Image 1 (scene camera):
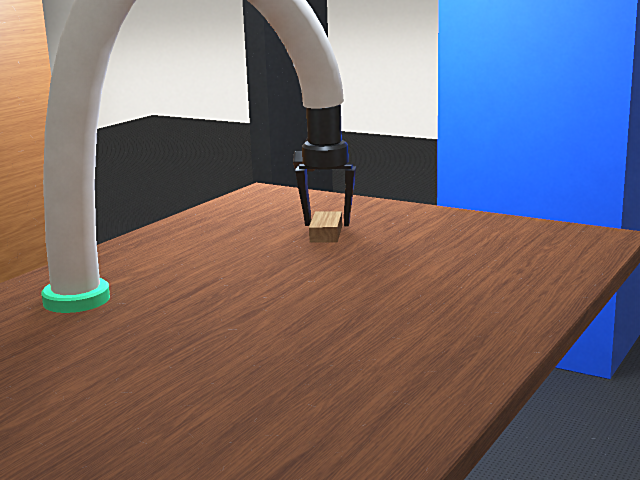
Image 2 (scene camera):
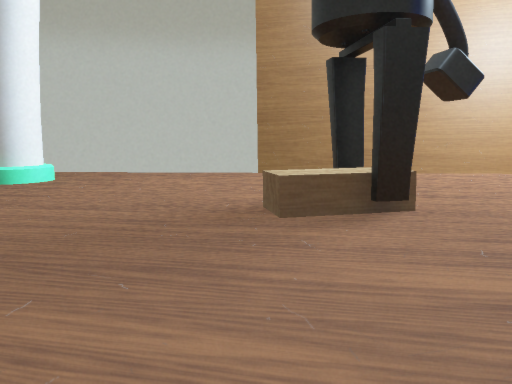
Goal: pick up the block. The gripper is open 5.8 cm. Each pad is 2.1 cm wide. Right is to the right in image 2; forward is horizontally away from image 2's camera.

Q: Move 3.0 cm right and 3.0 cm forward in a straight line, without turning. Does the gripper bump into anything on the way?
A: Yes.
